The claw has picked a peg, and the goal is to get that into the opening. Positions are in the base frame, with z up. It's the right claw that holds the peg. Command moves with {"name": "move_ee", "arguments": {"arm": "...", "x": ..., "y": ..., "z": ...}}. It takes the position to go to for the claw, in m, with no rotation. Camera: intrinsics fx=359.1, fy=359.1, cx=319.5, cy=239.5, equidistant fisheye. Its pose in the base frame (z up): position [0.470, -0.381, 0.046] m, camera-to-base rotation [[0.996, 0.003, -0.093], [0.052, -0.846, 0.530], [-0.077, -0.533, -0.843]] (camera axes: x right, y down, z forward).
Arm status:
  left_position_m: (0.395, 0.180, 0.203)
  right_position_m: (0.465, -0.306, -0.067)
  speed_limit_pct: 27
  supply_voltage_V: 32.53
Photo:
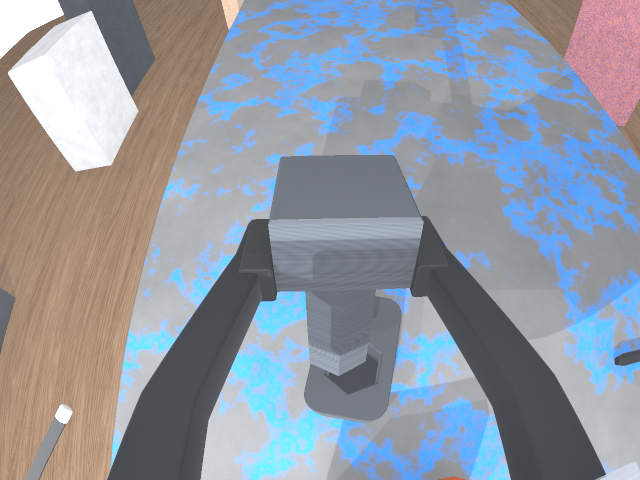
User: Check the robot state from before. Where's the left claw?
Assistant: (0.395, 0.180, 0.203)
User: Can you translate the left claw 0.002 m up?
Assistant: {"name": "move_ee", "arguments": {"arm": "left", "x": 0.395, "y": 0.180, "z": 0.205}}
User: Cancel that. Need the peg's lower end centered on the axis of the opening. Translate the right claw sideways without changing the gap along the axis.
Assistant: {"name": "move_ee", "arguments": {"arm": "right", "x": 0.474, "y": -0.310, "z": -0.067}}
